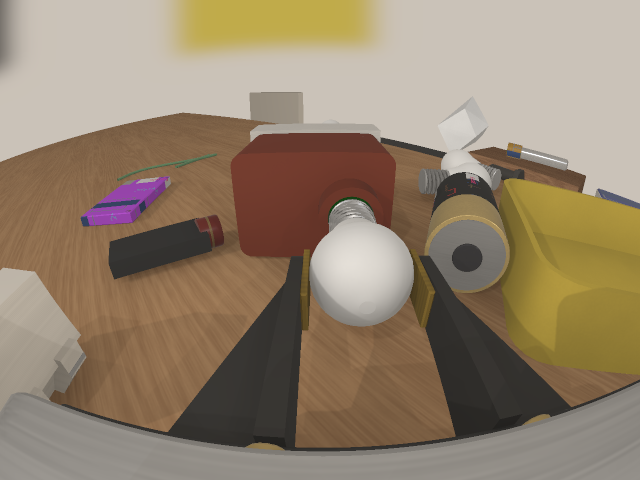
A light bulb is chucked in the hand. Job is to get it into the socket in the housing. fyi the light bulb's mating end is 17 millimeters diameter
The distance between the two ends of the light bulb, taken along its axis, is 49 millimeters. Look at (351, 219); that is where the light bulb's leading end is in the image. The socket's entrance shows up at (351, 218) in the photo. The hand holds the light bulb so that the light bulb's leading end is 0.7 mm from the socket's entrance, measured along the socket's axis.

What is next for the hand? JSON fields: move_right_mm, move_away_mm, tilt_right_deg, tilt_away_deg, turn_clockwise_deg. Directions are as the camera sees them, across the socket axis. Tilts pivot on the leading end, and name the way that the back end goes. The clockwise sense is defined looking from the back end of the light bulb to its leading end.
{"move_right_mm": 0.0, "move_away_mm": 0.0, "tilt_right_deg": 0, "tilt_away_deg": 0, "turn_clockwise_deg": 0}
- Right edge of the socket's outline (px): (374, 214)
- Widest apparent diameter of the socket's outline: 47 px
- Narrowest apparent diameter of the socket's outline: 42 px
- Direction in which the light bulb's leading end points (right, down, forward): [0.01, -0.48, 0.88]
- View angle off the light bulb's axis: 25 degrees
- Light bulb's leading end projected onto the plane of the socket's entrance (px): (351, 218)
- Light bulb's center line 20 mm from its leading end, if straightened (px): (356, 246)
